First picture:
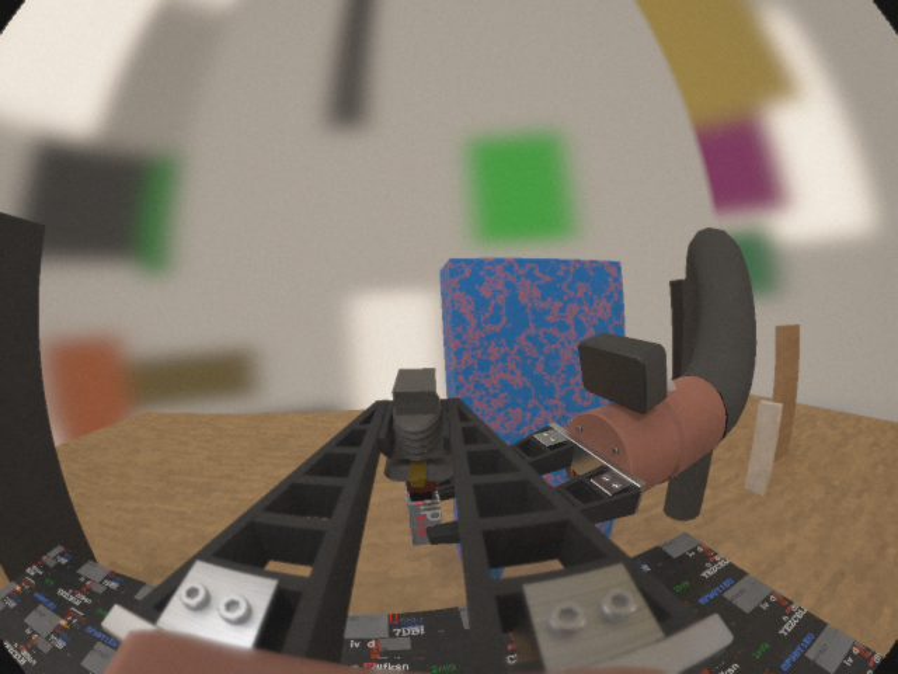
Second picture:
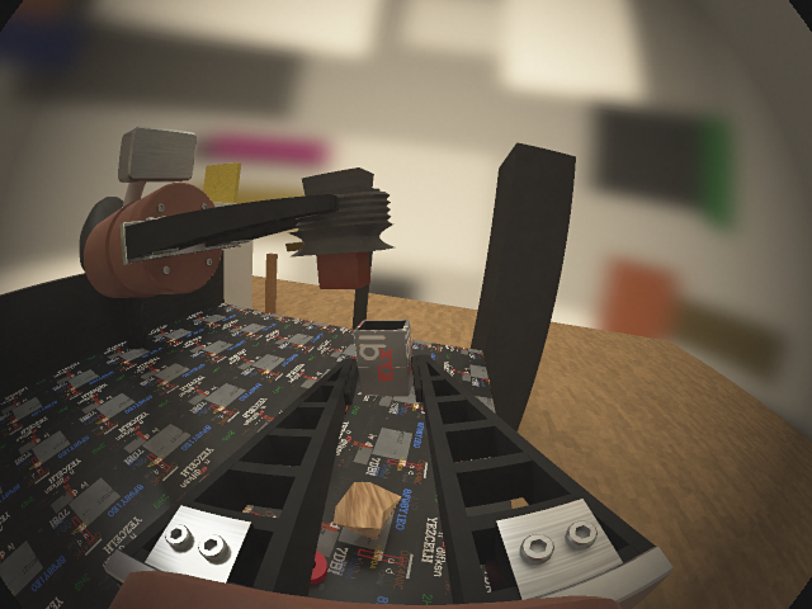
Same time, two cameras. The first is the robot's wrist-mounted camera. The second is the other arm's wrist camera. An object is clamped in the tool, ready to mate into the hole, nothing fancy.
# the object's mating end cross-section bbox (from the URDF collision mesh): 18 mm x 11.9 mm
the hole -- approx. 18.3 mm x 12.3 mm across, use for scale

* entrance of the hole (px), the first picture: (421, 489)
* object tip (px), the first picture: (422, 479)
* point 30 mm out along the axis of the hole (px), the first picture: (417, 436)
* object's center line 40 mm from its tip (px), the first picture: (416, 393)
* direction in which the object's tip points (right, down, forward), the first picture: [0.02, 0.98, 0.21]
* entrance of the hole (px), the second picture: (382, 325)
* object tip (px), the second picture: (345, 286)
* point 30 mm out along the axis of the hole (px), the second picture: (377, 252)
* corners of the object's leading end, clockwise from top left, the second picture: (320, 289), (333, 284), (369, 283), (358, 288)
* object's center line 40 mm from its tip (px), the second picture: (338, 189)
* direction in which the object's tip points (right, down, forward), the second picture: [0.05, 0.97, 0.23]
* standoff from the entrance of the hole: 16.6 mm
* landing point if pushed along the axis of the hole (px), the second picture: (349, 325)
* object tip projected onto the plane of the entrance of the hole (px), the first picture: (424, 508)
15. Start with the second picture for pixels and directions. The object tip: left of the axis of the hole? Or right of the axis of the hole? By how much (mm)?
left, 13.9 mm
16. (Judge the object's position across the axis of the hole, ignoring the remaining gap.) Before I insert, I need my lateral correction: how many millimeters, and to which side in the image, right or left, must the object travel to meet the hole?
13.9 mm, right
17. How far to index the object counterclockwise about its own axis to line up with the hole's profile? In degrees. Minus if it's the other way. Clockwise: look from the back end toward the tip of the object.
8
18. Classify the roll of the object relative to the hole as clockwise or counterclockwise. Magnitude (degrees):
clockwise, 8 degrees
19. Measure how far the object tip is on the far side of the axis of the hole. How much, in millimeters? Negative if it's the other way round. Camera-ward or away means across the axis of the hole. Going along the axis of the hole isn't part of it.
4.3
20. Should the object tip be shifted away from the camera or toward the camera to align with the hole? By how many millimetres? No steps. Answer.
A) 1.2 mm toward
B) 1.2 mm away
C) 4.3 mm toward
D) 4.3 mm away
C
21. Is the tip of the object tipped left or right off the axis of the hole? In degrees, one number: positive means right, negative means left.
0
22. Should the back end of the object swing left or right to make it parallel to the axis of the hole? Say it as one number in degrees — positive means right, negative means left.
0
